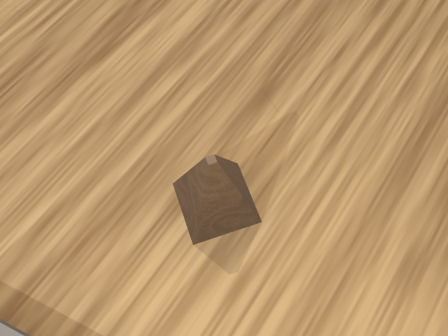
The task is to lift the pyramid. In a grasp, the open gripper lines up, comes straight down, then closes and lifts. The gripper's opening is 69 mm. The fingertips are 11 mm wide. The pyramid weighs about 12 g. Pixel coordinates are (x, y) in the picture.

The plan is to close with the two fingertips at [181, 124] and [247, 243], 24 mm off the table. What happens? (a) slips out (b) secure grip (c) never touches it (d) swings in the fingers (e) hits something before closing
b
